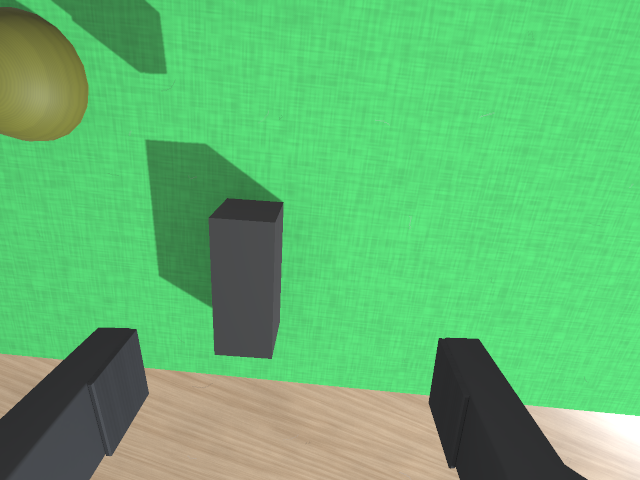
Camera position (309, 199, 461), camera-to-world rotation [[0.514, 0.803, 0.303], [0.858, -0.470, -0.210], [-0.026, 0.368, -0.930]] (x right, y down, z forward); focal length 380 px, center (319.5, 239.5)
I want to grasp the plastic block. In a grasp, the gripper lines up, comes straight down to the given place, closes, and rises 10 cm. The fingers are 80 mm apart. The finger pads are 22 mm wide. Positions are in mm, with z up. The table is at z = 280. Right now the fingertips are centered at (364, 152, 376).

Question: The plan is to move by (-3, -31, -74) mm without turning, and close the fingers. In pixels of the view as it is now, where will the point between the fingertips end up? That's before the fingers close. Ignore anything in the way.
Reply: (245, 283)

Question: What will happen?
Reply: It's held firmly, and lifts cleanly.
